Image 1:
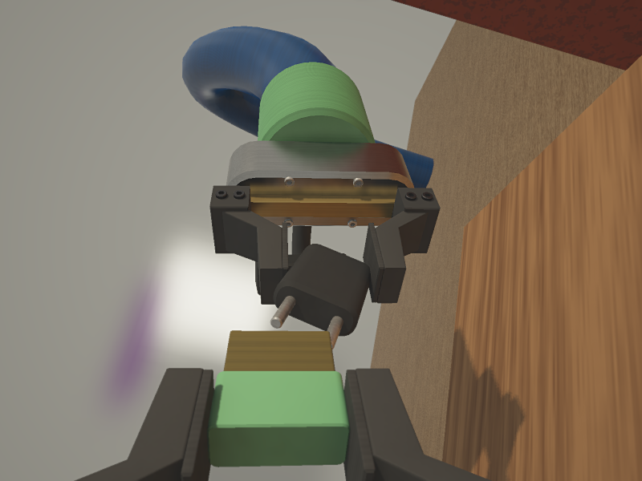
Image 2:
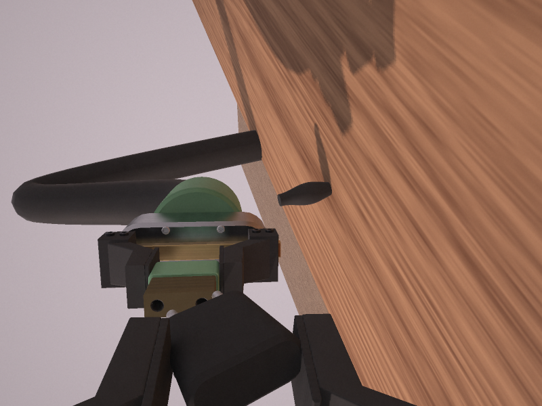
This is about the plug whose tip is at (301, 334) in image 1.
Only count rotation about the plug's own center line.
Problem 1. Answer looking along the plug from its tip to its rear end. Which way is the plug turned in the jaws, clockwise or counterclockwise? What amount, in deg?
clockwise, 17.2 degrees
